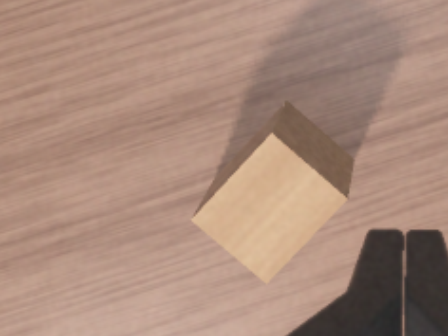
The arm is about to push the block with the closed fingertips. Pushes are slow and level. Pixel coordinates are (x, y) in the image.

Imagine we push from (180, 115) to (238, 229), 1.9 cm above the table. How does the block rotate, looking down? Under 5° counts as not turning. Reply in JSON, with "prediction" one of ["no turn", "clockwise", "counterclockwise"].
{"prediction": "counterclockwise"}
